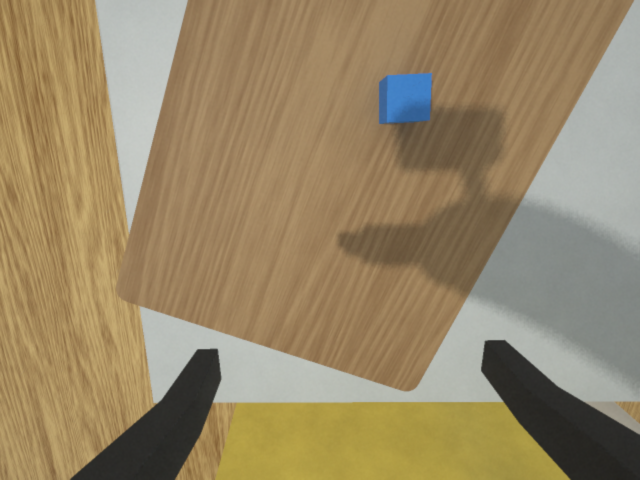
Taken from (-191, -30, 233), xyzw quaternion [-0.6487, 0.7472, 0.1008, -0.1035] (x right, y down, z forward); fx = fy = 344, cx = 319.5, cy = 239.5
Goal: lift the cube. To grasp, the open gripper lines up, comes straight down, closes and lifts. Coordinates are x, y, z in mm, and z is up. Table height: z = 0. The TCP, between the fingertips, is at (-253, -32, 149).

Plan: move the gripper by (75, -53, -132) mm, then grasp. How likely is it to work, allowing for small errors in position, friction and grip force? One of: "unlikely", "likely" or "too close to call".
likely

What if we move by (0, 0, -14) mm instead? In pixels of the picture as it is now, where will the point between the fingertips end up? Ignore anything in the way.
(347, 334)

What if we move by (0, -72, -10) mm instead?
(577, 308)
